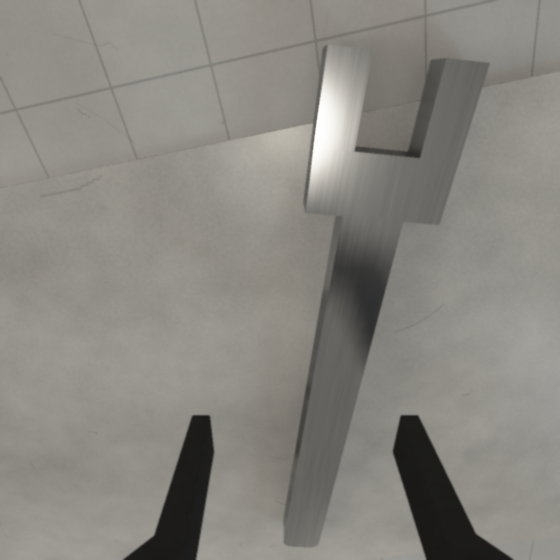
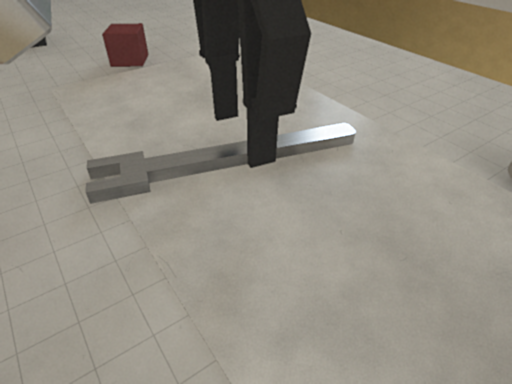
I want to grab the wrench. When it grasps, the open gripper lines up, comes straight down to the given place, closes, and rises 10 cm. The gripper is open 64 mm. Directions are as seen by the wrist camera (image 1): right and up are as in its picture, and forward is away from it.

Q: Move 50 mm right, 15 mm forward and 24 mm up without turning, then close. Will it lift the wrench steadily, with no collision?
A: No

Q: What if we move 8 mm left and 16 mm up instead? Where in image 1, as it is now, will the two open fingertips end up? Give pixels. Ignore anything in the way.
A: [188, 387] and [372, 387]

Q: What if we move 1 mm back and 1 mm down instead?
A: [211, 440] and [397, 439]

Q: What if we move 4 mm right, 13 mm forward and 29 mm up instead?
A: [229, 343] and [396, 343]

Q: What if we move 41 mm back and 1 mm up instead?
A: [181, 502] and [448, 501]

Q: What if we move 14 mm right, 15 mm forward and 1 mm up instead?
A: [255, 417] and [420, 417]
